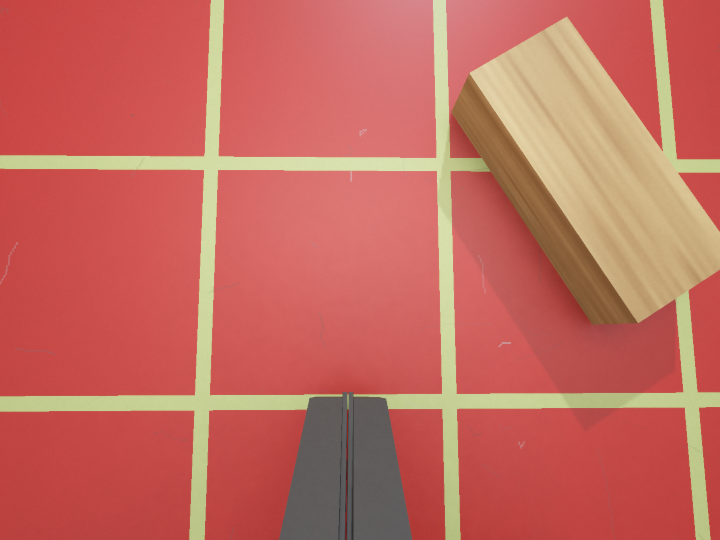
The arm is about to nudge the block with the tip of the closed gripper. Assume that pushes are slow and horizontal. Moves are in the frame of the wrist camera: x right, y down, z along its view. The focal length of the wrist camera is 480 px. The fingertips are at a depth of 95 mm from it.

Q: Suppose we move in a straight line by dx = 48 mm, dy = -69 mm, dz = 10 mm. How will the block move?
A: It slides, and turns clockwise by about 30° (seen from above).
